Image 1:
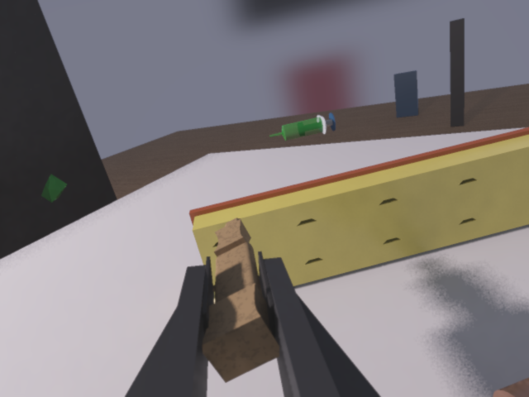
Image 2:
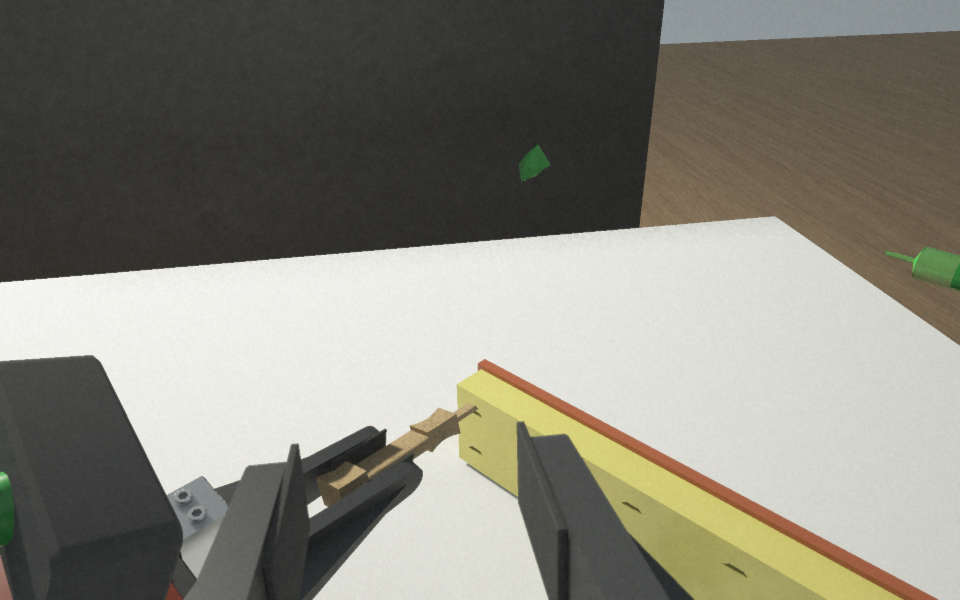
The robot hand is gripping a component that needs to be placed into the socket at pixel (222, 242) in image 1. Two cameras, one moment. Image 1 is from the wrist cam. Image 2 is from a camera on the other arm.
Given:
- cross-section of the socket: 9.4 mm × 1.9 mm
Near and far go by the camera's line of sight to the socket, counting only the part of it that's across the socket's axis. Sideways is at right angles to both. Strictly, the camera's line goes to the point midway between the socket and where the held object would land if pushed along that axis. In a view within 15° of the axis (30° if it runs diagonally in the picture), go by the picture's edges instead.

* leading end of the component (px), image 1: [232, 221]
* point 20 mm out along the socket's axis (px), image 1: [222, 268]
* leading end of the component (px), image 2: [472, 405]
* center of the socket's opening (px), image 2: [475, 412]
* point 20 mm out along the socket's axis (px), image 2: [439, 436]
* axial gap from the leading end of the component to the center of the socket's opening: 8.6 mm
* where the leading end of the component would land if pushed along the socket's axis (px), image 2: [487, 395]
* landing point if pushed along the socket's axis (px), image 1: [231, 212]
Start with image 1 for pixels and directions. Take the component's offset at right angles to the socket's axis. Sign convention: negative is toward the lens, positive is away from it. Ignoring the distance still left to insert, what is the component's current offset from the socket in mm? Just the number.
-13.5
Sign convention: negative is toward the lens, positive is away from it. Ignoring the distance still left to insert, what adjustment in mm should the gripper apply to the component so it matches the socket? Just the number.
13.5
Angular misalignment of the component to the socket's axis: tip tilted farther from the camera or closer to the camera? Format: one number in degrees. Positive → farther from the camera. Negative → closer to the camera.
0.0
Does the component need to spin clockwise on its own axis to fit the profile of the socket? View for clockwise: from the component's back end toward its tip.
yes
